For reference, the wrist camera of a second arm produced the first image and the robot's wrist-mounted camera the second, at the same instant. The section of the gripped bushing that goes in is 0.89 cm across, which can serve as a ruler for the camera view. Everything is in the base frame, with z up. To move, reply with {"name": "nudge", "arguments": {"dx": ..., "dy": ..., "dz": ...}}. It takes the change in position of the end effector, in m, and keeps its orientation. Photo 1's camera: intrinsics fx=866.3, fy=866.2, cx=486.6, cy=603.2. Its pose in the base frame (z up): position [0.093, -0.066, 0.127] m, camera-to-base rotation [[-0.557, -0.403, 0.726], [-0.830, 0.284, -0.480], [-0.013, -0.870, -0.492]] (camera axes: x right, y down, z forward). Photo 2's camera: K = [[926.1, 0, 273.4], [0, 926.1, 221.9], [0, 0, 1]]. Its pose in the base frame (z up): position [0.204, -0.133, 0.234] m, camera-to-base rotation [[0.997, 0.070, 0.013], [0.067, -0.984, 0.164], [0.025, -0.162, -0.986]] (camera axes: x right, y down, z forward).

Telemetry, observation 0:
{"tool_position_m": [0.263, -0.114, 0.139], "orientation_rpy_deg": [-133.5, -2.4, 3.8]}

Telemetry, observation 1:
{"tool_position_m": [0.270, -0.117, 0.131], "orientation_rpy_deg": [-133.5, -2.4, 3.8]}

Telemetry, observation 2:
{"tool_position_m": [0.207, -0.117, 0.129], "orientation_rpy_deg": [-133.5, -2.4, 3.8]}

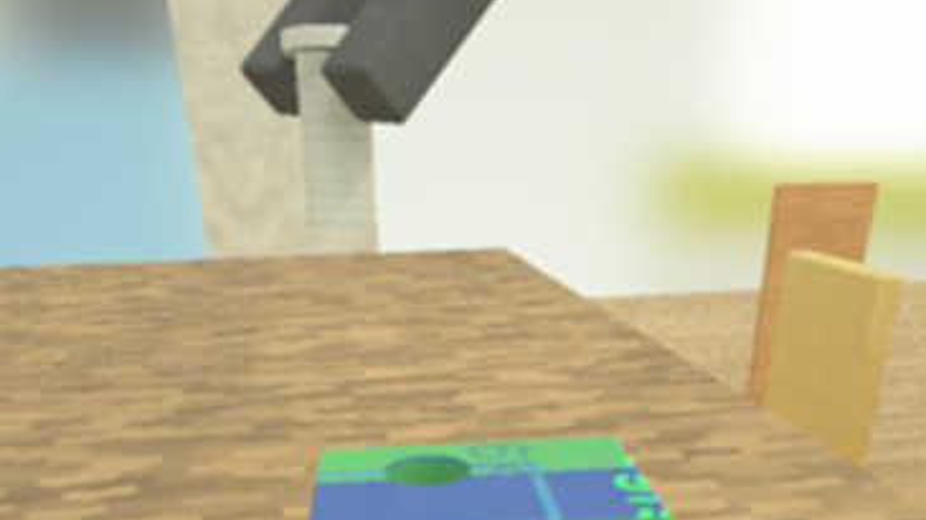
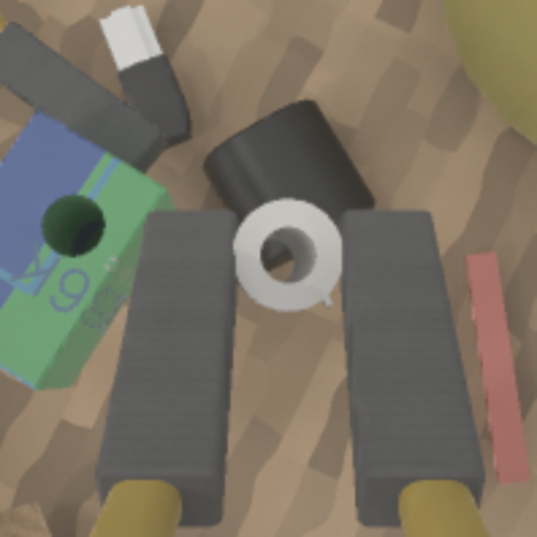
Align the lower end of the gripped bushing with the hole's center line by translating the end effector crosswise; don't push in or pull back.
{"name": "nudge", "arguments": {"dx": -0.031, "dy": 0.006, "dz": 0.000}}
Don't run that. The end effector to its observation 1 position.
{"name": "nudge", "arguments": {"dx": 0.063, "dy": 0.000, "dz": 0.002}}
